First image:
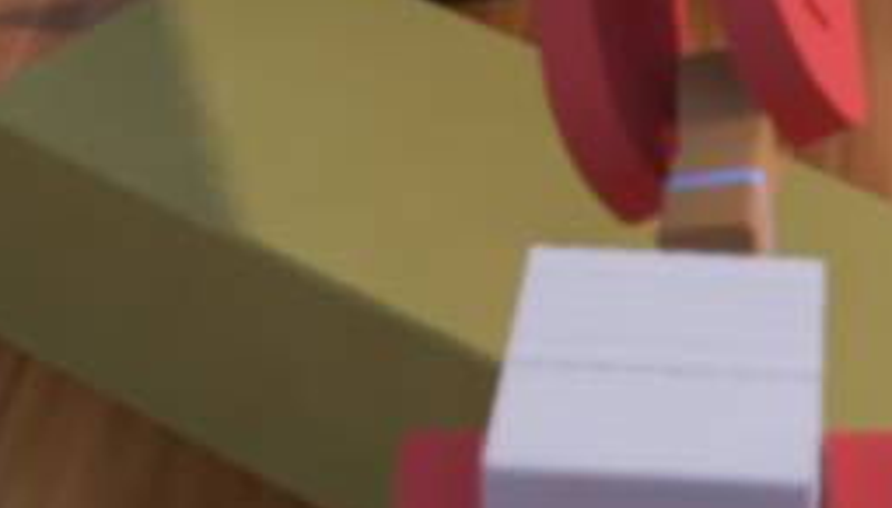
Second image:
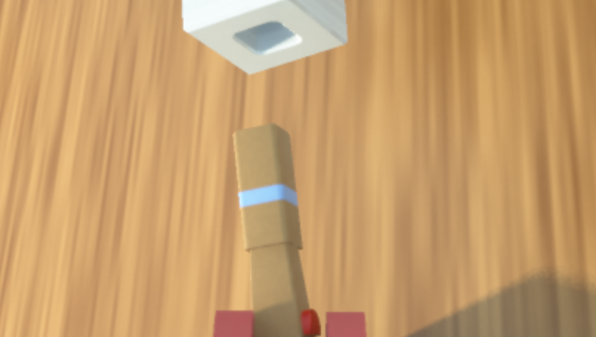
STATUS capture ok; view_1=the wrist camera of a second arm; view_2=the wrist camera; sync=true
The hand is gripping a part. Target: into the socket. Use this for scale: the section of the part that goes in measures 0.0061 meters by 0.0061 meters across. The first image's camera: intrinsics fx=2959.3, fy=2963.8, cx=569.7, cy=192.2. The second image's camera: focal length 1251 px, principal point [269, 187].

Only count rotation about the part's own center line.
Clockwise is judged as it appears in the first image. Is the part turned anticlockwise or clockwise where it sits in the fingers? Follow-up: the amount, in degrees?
clockwise, 20.3 degrees

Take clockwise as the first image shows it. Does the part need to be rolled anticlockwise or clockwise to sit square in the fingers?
anticlockwise

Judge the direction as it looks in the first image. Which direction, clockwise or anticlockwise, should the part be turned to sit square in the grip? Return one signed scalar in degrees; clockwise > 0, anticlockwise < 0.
-20.3

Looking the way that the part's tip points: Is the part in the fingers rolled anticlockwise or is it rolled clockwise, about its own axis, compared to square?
anticlockwise
